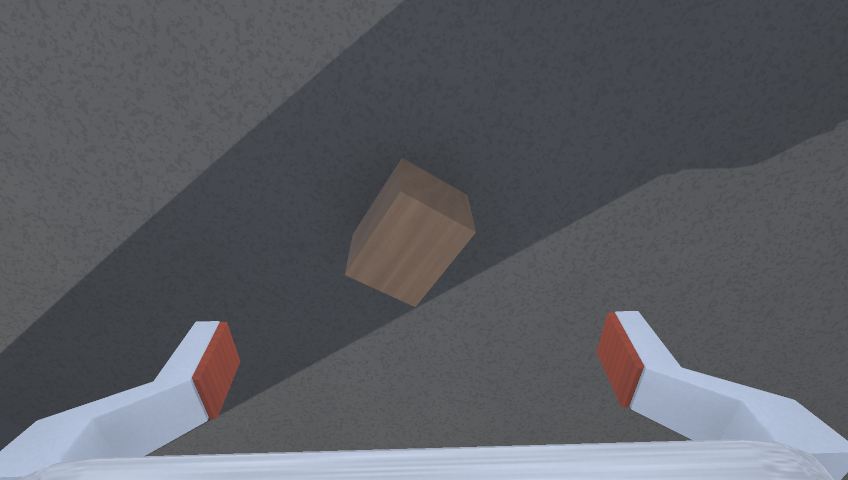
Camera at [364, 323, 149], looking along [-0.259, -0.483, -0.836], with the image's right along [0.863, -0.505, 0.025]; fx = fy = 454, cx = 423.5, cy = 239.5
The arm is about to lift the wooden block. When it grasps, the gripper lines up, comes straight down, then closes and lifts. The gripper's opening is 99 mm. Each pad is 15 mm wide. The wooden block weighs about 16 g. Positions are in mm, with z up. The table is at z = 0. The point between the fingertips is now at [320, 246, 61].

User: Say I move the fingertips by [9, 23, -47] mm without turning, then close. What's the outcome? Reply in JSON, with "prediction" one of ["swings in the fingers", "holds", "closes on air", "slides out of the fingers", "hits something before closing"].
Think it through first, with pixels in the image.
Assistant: Open fingertips: [253, 181] and [556, 175]
Their height above the table: 14 mm
Way in: clear.
The fingers overlap it by 11 mm from their tips.
They meet a corner or a slope.
That's too steep for friction to hold.
Answer: {"prediction": "slides out of the fingers"}
